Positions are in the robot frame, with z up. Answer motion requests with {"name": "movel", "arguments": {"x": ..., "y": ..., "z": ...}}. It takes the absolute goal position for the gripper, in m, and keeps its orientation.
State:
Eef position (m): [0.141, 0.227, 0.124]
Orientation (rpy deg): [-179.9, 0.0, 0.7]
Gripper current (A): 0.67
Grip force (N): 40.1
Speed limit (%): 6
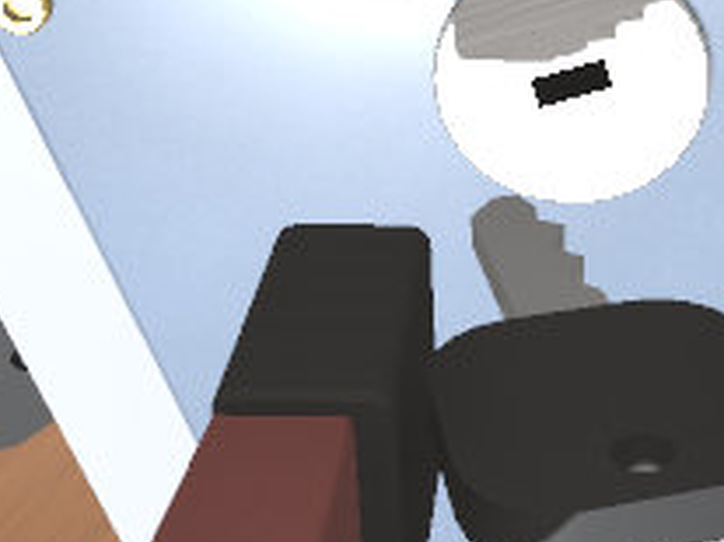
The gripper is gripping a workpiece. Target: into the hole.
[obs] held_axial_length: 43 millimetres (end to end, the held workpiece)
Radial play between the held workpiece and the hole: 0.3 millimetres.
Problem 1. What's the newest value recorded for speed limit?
6%
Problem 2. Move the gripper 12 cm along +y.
{"name": "movel", "arguments": {"x": 0.141, "y": 0.347, "z": 0.124}}
